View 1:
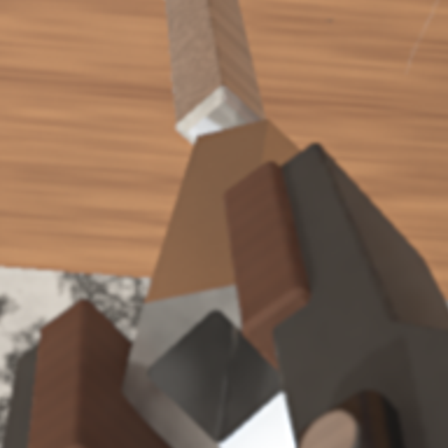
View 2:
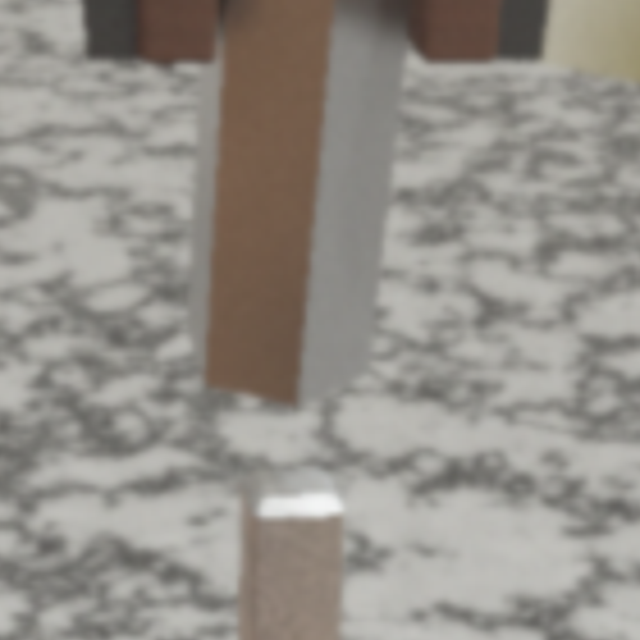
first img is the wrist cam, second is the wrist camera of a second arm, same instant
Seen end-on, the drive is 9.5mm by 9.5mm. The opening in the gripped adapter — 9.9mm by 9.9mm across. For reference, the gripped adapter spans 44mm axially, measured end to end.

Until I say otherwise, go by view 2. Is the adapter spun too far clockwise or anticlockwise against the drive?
anticlockwise
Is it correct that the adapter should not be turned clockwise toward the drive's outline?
No
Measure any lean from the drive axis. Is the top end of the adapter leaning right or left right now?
Right
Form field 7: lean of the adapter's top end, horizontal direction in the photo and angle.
Right, 3°
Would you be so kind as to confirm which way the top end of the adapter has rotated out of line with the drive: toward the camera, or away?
Toward
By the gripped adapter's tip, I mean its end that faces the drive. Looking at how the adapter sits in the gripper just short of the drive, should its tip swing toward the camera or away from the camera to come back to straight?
Its tip should swing 13° toward the camera.
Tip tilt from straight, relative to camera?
13° away from the camera.
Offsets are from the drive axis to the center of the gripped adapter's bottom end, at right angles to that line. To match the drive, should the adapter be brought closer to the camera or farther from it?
Closer
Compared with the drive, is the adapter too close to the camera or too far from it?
Too far
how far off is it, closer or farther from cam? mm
farther, 2 mm
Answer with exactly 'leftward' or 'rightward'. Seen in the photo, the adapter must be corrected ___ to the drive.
rightward
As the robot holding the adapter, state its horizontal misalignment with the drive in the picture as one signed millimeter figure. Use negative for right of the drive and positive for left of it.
+2 mm
